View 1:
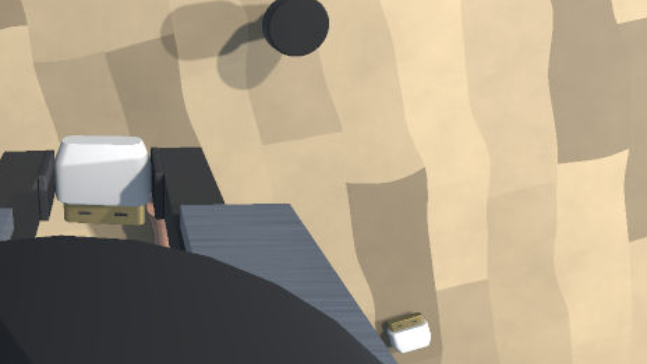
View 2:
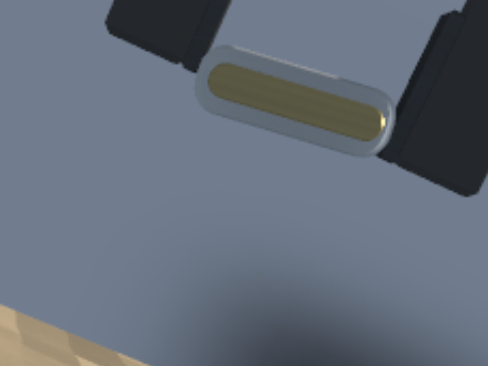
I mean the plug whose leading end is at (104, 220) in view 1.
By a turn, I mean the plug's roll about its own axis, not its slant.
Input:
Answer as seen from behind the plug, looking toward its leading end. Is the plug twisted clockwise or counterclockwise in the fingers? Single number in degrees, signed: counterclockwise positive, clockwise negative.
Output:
-8

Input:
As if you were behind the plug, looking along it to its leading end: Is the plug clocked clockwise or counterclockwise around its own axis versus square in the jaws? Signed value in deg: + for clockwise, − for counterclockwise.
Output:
8

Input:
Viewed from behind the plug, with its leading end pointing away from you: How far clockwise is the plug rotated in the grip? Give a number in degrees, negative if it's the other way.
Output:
8
